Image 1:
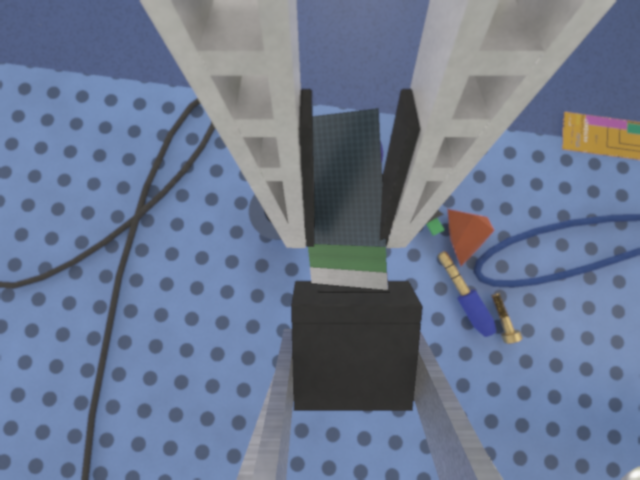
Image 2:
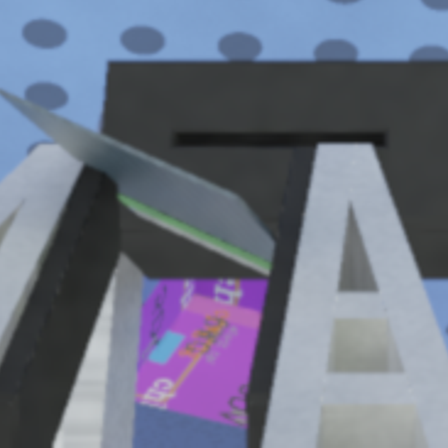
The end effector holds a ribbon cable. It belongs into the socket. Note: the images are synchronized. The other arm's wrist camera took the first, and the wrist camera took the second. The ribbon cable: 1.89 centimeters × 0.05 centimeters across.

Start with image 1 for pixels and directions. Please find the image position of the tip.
(348, 285)
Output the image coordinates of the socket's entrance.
(354, 291)
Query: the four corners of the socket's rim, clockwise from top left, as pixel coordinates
(318, 290), (389, 290), (390, 292), (318, 292)
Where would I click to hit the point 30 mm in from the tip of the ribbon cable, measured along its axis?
(337, 155)
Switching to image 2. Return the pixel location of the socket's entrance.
(279, 138)
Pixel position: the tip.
(234, 255)
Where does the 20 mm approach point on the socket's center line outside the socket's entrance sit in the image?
(257, 82)
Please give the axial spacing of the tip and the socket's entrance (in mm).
7.4 mm
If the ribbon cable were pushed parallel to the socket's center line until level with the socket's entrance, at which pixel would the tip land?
(243, 270)
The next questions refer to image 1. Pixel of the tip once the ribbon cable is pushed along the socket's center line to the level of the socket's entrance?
(347, 313)
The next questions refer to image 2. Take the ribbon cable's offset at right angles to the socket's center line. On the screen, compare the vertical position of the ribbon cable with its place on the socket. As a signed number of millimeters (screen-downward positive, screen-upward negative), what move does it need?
-11.8 mm
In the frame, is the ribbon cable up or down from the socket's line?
It's down from the line in the frame.
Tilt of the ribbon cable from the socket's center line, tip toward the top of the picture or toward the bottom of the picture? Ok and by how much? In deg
down, 1°
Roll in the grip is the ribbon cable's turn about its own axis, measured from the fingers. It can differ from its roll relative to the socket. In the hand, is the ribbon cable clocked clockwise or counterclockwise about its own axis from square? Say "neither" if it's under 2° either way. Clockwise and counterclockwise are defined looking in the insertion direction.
clockwise
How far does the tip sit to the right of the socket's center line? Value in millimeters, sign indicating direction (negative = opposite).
-2.7
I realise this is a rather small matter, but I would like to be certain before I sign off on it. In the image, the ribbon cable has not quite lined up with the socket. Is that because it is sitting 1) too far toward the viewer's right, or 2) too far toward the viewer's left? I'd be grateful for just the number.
2
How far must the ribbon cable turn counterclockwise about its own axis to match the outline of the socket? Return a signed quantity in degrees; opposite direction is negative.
24
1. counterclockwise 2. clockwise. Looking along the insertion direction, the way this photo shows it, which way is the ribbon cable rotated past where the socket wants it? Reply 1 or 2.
2
